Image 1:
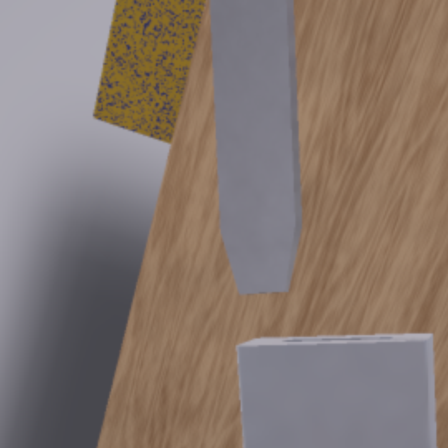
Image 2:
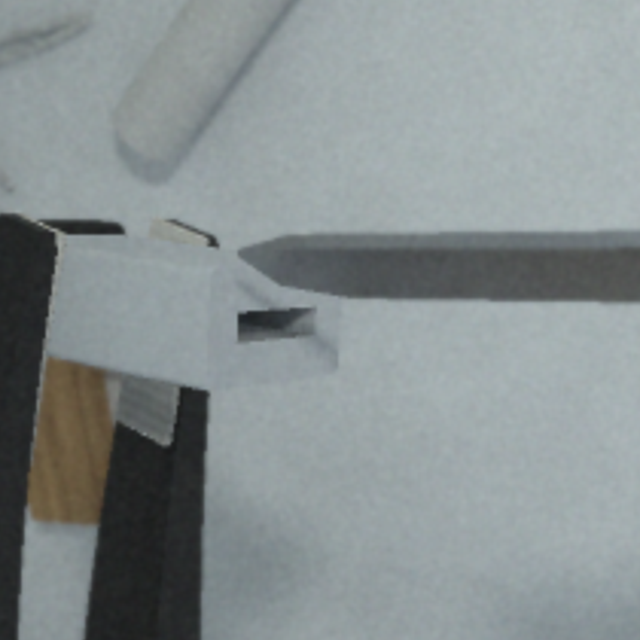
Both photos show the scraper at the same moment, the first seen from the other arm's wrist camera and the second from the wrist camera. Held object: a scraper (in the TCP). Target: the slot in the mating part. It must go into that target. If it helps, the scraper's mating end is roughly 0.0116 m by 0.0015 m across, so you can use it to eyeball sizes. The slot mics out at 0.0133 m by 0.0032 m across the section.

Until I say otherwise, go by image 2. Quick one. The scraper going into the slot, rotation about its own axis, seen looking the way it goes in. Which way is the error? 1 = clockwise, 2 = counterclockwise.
1
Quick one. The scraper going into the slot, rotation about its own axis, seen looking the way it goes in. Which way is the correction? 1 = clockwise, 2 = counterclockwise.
2
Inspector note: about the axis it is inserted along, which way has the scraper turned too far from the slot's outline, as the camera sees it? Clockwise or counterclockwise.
clockwise
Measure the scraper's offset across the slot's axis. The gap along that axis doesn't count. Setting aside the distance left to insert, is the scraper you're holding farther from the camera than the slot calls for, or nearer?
Nearer
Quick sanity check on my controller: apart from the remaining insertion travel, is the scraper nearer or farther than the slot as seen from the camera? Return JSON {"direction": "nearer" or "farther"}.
{"direction": "nearer"}
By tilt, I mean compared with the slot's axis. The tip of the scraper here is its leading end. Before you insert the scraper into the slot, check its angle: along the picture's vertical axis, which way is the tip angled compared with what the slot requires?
Down
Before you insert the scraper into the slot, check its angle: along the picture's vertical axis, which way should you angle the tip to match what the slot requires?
Up
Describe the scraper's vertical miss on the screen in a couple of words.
Too far up
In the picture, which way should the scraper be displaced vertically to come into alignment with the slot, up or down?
Down
